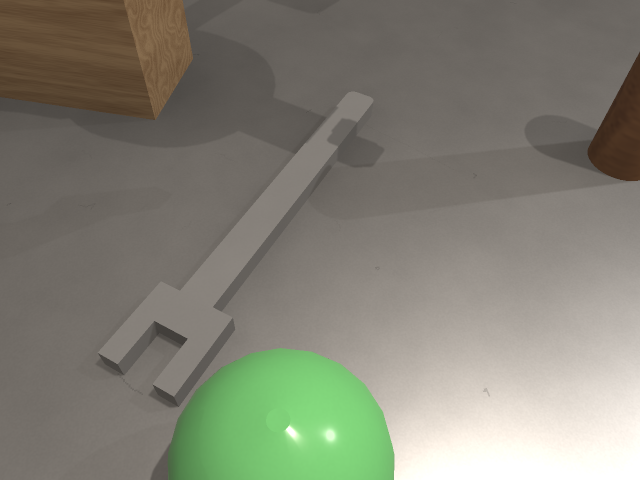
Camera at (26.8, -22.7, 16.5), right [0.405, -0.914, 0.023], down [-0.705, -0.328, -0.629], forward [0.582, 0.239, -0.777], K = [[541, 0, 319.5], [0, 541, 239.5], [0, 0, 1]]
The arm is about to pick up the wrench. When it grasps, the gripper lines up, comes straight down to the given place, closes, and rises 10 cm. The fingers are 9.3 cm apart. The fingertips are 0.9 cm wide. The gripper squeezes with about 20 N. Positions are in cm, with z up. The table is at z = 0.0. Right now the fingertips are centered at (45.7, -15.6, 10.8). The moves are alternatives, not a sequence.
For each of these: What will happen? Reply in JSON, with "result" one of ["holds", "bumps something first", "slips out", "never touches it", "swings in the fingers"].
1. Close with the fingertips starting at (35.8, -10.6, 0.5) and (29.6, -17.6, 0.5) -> {"result": "bumps something first"}
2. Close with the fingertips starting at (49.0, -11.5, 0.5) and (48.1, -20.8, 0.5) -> {"result": "never touches it"}
